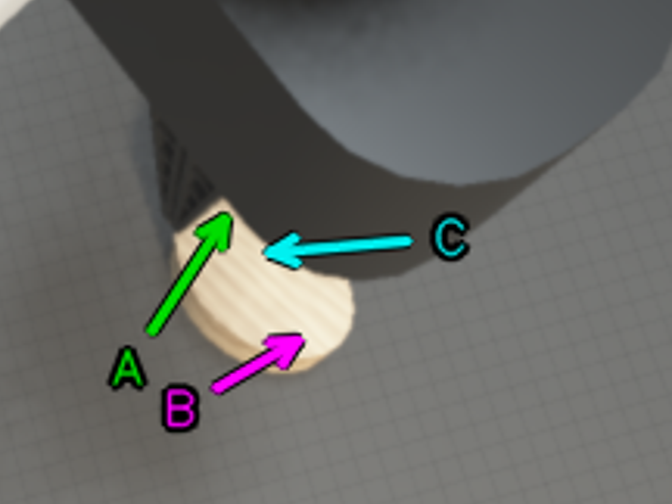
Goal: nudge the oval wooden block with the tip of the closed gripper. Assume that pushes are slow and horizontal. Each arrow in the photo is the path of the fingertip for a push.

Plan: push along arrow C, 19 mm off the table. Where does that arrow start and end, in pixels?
From [407, 241] to [270, 252]

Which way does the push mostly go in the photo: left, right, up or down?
left

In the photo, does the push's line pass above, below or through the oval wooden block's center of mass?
Above it

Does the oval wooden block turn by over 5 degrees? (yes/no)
yes
